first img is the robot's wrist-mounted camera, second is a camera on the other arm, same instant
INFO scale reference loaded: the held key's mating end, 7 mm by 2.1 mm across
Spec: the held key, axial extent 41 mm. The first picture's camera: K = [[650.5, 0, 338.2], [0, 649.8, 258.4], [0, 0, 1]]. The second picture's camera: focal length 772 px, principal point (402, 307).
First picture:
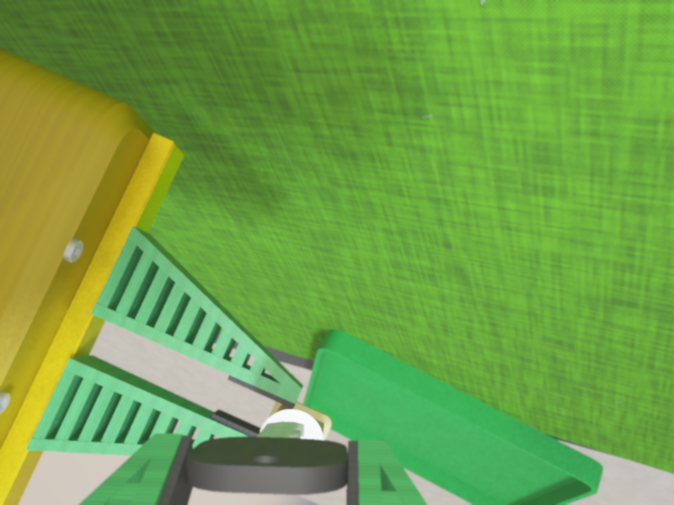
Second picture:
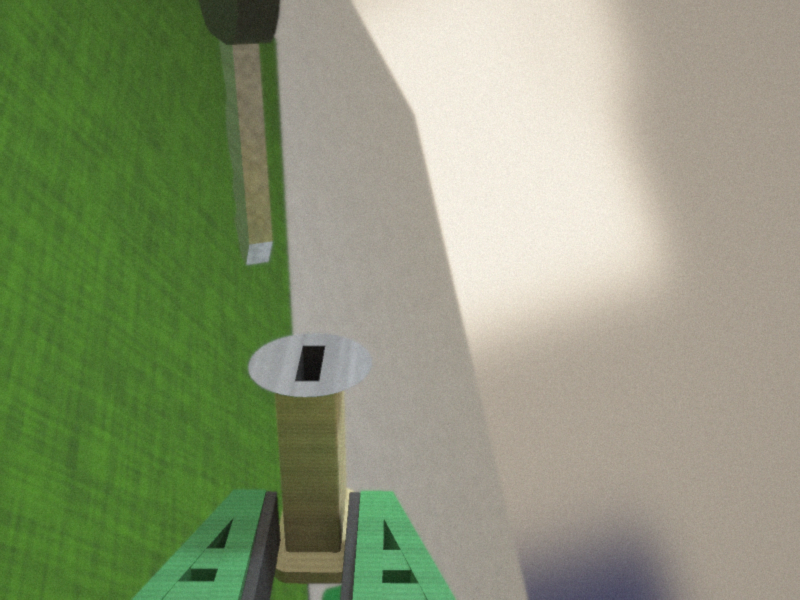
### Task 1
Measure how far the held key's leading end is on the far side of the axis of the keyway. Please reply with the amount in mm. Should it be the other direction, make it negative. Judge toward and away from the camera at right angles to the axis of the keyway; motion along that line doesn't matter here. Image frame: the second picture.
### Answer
-0.8
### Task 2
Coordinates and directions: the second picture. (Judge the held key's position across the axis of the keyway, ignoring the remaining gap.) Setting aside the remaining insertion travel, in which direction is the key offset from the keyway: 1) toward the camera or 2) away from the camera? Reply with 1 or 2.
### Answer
1
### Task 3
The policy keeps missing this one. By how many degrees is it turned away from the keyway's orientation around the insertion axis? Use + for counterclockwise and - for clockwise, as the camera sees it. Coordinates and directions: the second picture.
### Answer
22°
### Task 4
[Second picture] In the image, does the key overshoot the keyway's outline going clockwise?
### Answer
No.
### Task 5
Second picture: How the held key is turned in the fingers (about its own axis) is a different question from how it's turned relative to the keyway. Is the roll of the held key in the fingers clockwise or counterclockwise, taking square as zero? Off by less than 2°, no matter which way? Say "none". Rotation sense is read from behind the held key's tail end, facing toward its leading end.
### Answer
none
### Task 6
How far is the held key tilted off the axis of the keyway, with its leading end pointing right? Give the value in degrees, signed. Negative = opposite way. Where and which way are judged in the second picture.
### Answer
0
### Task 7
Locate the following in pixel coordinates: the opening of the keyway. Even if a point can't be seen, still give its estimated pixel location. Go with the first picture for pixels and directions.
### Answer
(290, 442)
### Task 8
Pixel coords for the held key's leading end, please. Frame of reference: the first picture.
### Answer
(288, 427)
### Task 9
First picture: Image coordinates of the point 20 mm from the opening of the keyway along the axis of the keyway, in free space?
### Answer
(281, 464)
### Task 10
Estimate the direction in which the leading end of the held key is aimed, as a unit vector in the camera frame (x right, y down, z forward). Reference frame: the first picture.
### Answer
[0.00, 0.11, 0.99]
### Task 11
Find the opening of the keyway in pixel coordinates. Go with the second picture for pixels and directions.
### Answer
(310, 363)
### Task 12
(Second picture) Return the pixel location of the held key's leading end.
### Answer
(254, 259)
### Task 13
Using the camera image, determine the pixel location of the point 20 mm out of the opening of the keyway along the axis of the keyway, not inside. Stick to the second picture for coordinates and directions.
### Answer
(302, 180)
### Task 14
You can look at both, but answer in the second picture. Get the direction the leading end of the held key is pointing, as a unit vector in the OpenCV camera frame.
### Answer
[-0.01, 0.89, 0.45]
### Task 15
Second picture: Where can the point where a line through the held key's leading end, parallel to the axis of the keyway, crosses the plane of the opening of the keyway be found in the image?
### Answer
(263, 370)
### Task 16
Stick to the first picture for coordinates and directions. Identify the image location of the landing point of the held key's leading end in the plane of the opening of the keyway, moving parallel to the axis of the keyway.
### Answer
(293, 417)
